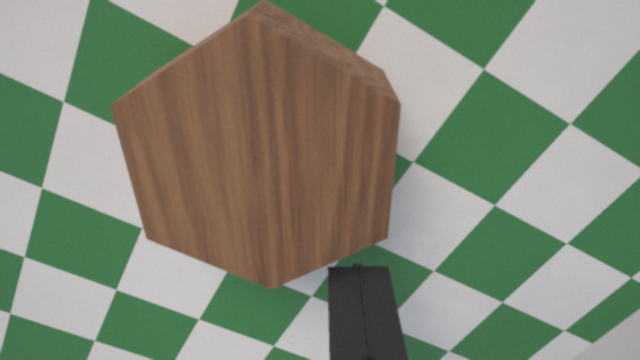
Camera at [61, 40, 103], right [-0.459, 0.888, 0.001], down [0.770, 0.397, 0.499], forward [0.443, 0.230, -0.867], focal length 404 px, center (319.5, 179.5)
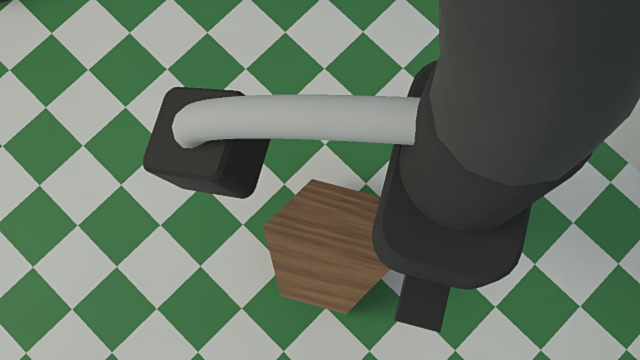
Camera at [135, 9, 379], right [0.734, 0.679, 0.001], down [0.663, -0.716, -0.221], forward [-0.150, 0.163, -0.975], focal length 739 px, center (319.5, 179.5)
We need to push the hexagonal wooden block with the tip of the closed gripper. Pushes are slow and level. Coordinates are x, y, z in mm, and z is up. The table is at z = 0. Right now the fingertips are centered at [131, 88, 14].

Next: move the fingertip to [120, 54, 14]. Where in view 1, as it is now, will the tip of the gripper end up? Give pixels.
[267, 204]

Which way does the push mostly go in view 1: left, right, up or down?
left

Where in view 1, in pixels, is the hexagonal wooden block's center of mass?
[268, 152]

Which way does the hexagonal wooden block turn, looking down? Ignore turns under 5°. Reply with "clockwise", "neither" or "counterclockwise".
clockwise

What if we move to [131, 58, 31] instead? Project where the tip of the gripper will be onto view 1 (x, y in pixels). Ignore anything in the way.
[253, 284]

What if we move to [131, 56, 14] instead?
[258, 237]
